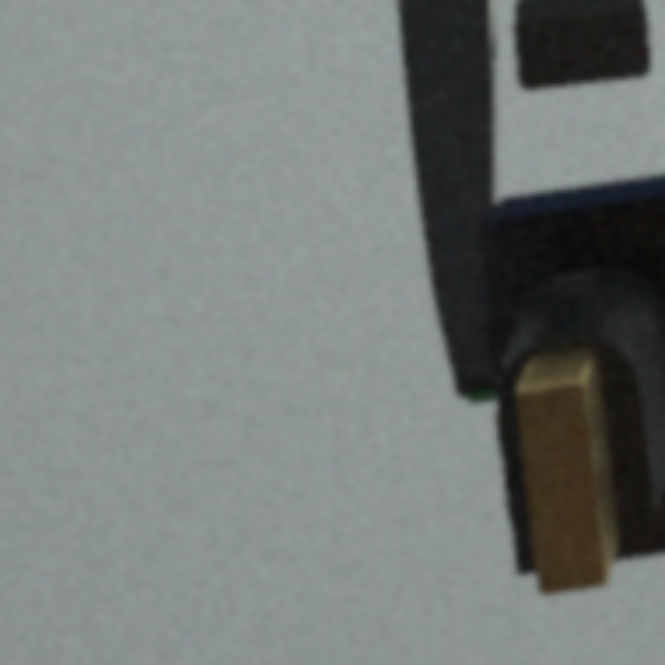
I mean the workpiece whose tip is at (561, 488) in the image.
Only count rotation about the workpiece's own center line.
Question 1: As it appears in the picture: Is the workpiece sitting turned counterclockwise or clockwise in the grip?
Counterclockwise

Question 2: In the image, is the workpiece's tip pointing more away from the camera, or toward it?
Toward

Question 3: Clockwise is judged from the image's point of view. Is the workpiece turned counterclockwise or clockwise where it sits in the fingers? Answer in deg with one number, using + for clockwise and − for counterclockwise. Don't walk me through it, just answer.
-4

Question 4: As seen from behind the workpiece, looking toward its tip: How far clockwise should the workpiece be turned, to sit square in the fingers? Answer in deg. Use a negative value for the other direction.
-4

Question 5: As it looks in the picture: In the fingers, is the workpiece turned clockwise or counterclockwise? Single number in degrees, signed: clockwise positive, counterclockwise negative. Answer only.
-4
